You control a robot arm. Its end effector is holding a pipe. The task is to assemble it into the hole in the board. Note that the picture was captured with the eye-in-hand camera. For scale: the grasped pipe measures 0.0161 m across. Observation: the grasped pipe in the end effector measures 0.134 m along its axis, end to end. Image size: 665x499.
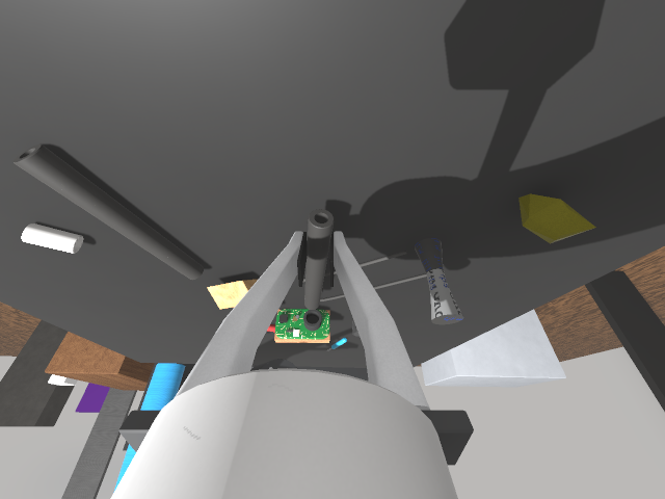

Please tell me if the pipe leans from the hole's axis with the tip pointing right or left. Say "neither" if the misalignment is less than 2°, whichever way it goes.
left
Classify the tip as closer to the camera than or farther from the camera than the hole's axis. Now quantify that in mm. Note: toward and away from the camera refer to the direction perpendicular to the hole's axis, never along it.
closer, 4 mm
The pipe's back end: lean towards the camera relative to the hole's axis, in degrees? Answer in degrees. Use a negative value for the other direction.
0
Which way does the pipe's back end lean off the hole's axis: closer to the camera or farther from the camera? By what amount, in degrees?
0°
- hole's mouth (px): (312, 317)
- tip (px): (312, 302)
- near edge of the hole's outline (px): (312, 324)
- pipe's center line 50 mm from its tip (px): (314, 280)
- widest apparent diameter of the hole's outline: 13 px
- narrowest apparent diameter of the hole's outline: 13 px
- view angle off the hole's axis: 20°
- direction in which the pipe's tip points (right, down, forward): [-0.11, 0.56, 0.82]
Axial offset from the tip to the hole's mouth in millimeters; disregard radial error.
Unclear from this far: probably 35 to 69 mm. A closer look would help.
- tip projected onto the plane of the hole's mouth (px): (312, 320)
